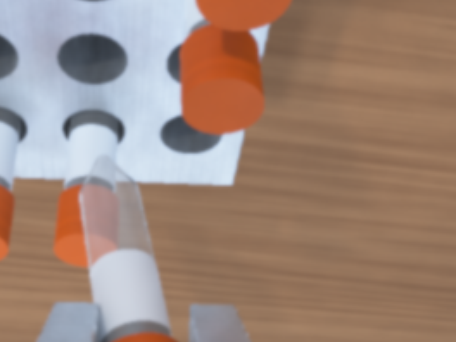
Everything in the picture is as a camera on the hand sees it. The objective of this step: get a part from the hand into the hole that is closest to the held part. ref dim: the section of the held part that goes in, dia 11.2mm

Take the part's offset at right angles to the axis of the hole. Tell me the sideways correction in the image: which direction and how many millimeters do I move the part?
Left, 3 mm

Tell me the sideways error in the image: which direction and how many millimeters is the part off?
Right, 3 mm

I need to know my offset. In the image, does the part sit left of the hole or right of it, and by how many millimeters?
Right of it, 3 mm

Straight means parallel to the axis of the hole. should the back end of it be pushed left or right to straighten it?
left

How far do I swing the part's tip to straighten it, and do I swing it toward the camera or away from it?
11.7°, toward the camera

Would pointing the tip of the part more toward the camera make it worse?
No

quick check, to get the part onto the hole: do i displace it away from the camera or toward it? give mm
toward the camera, 3 mm
